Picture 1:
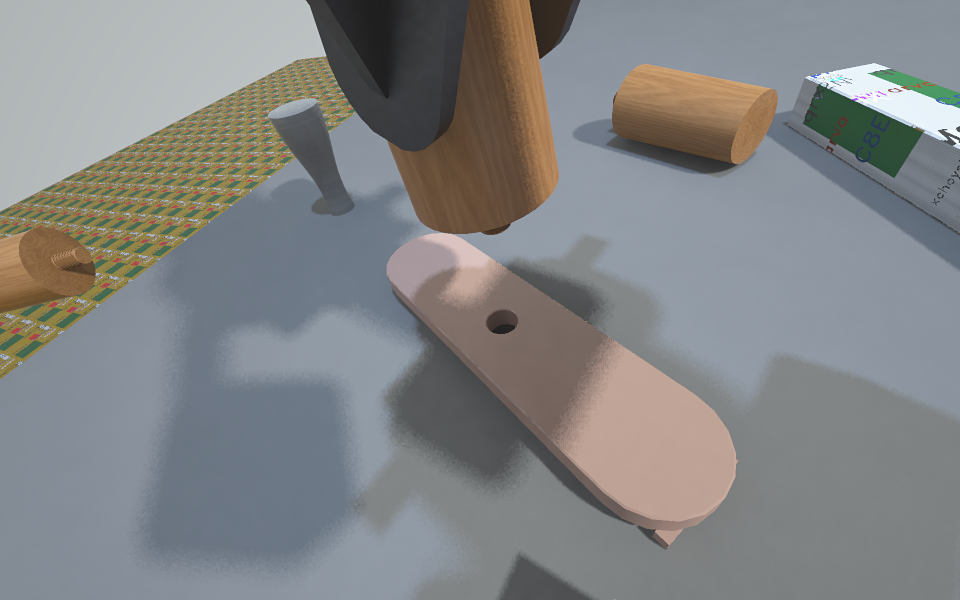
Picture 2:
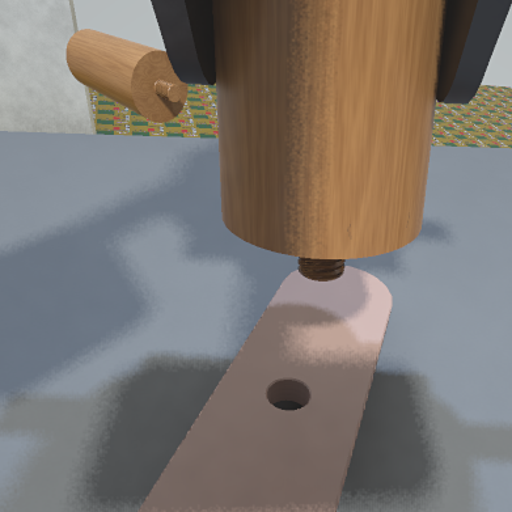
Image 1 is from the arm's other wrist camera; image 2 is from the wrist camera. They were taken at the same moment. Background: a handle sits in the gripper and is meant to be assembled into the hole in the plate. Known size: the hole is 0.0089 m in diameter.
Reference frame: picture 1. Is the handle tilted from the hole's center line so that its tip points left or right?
right
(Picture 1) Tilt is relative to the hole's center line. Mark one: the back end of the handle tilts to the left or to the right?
left
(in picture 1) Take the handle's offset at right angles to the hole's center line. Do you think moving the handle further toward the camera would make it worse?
No
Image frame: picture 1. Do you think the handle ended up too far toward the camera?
No
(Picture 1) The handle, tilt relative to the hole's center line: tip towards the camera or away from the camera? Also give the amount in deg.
away, 1°
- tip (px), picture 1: (495, 225)
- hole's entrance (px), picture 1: (502, 321)
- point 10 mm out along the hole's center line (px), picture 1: (497, 296)
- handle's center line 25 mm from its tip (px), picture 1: (464, 116)
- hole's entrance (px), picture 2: (288, 393)
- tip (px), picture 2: (321, 270)
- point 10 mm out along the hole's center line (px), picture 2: (291, 357)
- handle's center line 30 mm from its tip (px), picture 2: (328, 71)
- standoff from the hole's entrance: 30.2 mm
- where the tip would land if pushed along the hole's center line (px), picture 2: (306, 396)
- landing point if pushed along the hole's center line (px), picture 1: (510, 312)
